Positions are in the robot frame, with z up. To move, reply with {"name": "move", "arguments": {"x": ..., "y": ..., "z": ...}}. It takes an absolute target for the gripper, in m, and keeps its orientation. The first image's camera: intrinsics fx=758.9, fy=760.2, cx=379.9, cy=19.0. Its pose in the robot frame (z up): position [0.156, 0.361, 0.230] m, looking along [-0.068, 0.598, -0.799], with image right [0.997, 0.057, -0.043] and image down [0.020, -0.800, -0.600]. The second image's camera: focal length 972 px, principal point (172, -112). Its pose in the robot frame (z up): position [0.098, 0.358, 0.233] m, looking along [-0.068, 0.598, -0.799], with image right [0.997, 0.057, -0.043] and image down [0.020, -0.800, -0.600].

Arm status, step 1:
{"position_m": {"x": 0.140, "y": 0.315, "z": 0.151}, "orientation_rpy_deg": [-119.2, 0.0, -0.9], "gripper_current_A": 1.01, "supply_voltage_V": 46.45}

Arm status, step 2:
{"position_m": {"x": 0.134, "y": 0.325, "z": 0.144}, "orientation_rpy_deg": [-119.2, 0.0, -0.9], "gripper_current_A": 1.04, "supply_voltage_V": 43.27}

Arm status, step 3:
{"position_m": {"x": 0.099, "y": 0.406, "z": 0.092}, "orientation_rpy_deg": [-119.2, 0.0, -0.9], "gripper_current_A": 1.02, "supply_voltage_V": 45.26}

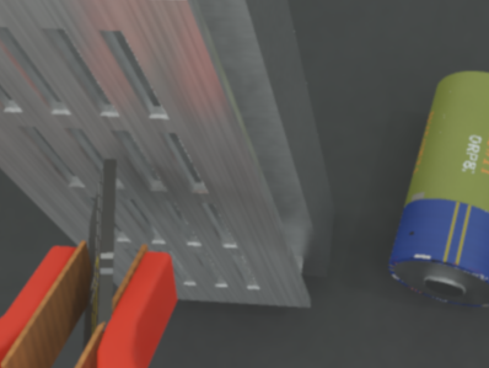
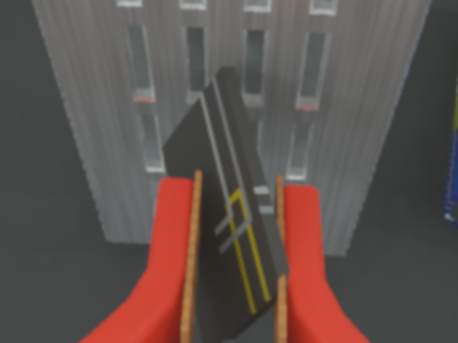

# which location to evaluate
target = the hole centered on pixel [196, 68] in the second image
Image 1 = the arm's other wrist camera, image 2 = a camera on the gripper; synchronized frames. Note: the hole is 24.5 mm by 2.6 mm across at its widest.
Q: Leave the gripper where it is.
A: {"name": "move", "arguments": {"x": 0.099, "y": 0.406, "z": 0.092}}
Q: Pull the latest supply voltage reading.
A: 45.26 V
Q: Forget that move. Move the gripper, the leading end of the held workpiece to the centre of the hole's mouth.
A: {"name": "move", "arguments": {"x": 0.099, "y": 0.410, "z": 0.098}}
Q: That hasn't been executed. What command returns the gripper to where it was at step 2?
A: {"name": "move", "arguments": {"x": 0.134, "y": 0.325, "z": 0.144}}
